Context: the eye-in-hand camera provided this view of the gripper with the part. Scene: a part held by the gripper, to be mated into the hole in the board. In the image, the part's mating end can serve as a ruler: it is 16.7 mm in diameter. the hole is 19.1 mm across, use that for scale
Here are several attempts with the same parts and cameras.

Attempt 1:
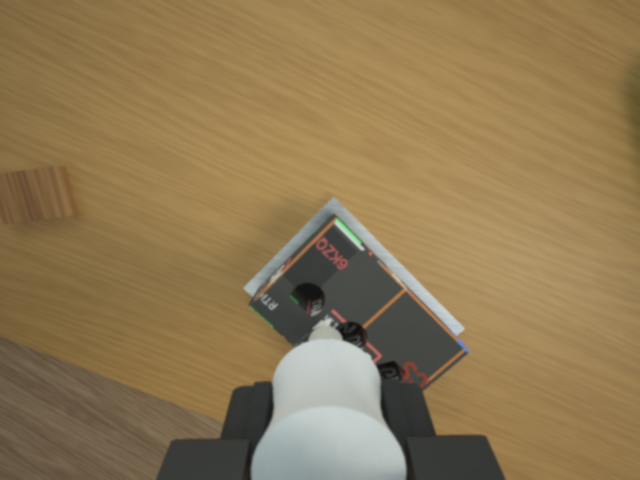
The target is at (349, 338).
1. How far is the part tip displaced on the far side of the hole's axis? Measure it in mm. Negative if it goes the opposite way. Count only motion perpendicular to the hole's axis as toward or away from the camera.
-2.9
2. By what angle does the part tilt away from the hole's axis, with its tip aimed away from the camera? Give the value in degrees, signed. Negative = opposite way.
0
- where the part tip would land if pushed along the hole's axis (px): (325, 335)

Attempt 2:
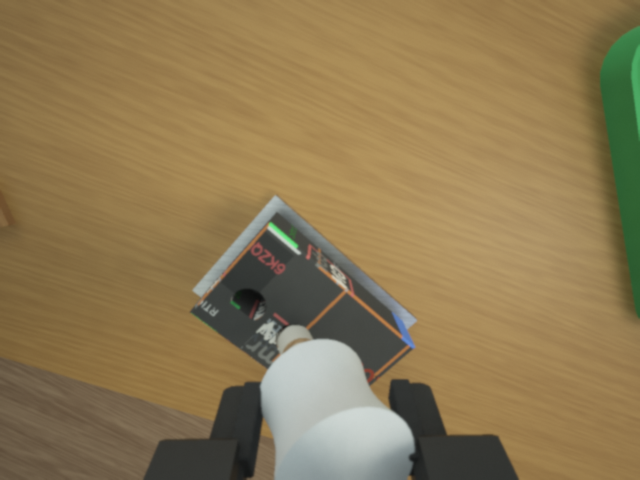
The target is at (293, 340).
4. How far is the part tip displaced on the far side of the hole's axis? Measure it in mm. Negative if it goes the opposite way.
-4.5
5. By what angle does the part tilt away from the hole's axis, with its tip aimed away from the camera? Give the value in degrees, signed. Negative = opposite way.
6
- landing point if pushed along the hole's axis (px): (293, 332)

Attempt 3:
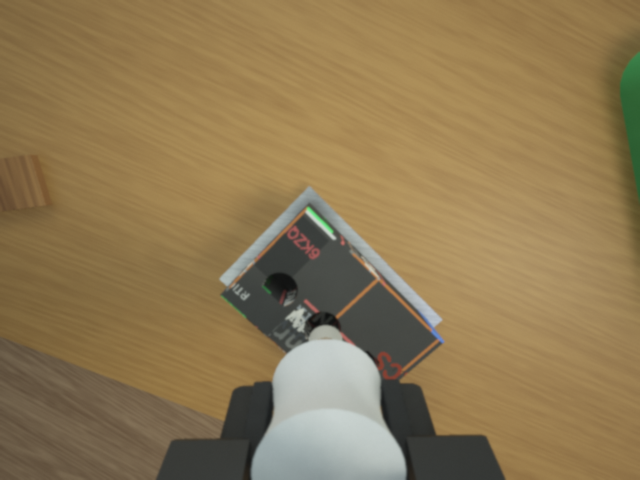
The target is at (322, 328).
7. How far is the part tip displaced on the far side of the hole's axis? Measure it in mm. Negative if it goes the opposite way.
3.1
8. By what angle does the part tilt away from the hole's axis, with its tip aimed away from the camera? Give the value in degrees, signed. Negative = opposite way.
0
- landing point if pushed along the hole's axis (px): (325, 334)

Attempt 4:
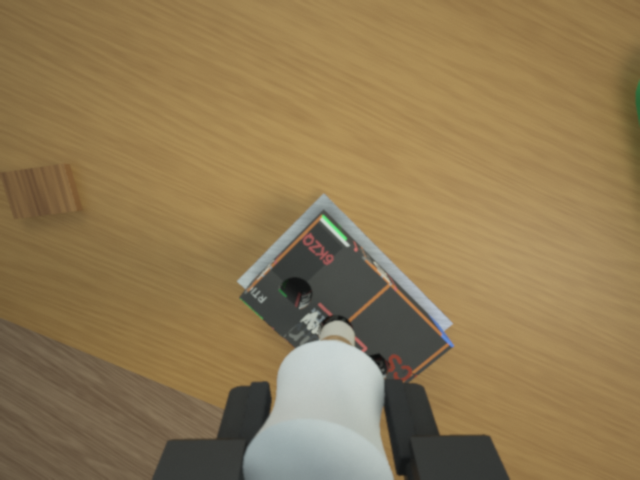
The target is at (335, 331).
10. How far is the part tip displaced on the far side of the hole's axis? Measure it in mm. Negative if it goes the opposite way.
-4.3
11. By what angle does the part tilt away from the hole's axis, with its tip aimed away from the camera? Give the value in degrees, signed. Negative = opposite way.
-3
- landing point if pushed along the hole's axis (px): (338, 323)

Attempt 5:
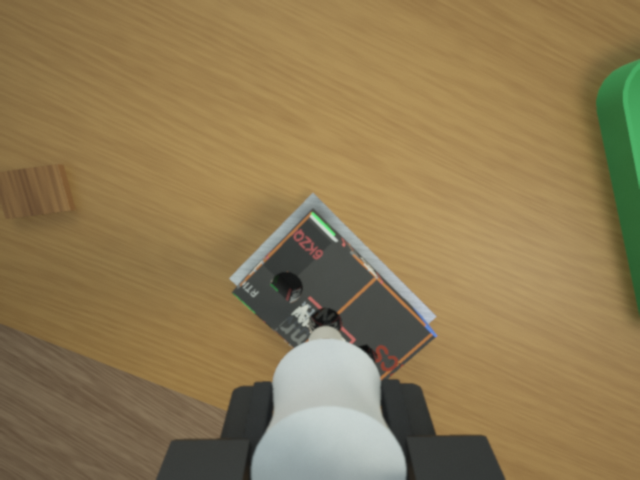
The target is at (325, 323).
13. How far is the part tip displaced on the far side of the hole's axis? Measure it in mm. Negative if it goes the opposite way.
0.0
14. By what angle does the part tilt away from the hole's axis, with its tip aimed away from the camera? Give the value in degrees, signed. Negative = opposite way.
0
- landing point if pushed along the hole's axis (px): (325, 323)

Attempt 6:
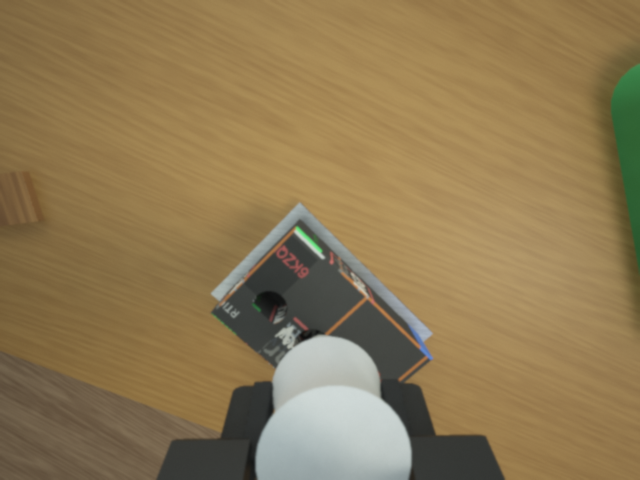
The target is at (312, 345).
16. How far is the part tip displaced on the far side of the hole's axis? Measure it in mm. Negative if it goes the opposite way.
-0.7
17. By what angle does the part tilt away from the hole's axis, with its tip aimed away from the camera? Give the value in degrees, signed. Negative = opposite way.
9
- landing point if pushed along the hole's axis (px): (321, 345)

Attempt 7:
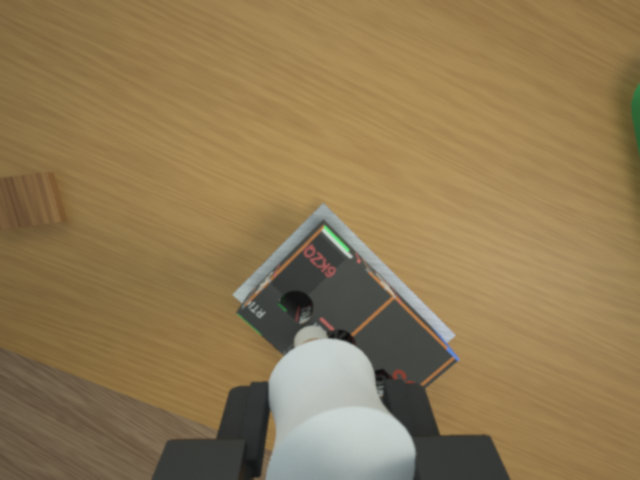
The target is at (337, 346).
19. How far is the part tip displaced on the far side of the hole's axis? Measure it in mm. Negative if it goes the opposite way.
-5.7
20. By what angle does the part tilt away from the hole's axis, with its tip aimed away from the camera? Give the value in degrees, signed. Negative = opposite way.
-1
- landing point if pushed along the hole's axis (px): (310, 336)

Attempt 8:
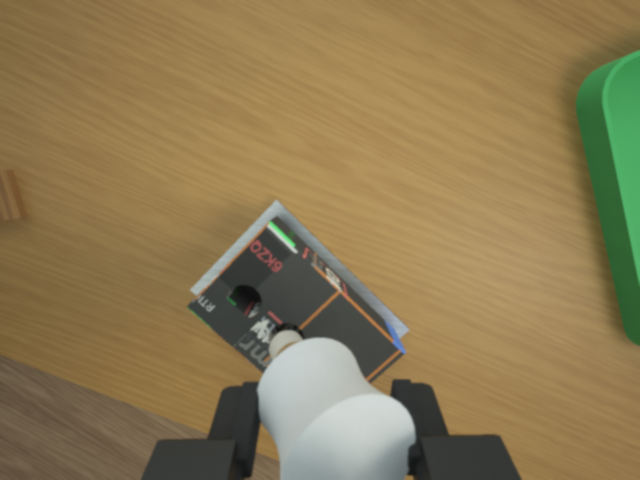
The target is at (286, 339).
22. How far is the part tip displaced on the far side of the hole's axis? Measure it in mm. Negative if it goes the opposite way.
-2.4
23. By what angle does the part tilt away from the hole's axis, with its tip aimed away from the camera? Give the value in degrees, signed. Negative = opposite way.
7
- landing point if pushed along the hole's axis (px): (285, 335)
